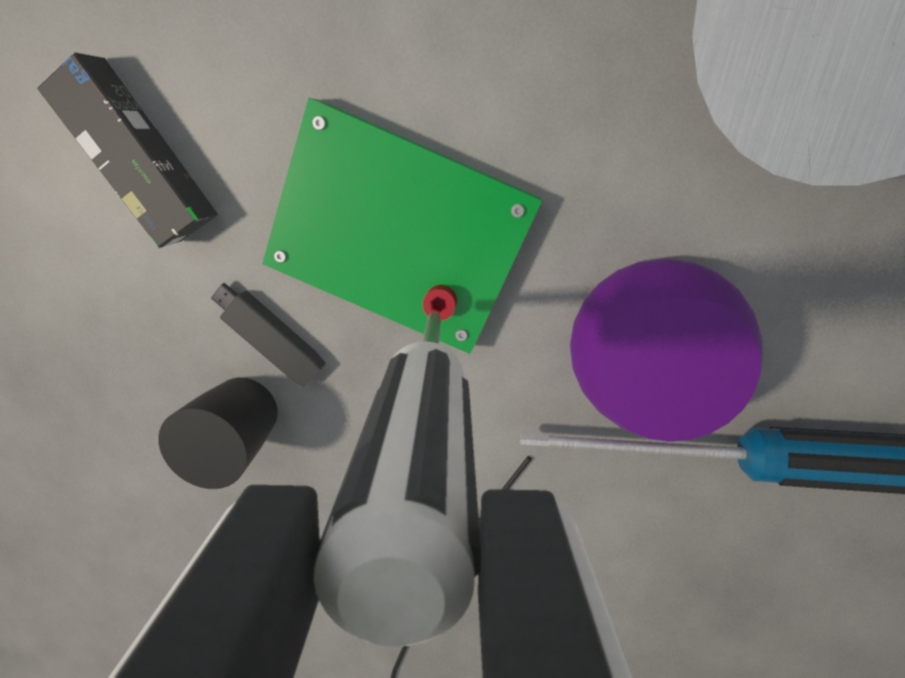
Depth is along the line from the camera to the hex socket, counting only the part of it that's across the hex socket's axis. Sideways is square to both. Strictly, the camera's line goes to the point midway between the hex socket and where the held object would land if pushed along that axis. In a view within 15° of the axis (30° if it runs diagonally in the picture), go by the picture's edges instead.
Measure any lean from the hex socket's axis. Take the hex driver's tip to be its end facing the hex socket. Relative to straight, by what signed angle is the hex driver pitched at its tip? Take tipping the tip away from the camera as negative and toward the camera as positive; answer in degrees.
-7°

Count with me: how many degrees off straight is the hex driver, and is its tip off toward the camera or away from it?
7 degrees, away from the camera.

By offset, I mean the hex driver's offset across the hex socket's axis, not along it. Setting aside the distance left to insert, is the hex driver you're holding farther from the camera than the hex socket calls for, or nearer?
Farther

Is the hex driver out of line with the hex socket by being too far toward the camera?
No

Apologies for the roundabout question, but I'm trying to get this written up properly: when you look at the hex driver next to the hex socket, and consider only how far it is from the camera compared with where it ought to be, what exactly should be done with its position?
Move it closer to the camera

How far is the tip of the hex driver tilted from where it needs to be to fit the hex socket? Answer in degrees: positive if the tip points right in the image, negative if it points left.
-4°

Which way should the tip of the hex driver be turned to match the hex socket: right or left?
Right

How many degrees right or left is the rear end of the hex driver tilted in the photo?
4° right.

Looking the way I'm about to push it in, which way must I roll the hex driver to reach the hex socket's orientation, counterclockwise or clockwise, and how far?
Clockwise, 22°.

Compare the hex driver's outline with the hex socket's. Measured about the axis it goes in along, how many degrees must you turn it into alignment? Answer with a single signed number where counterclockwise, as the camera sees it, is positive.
-22 degrees

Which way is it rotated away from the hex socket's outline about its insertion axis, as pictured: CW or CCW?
CCW
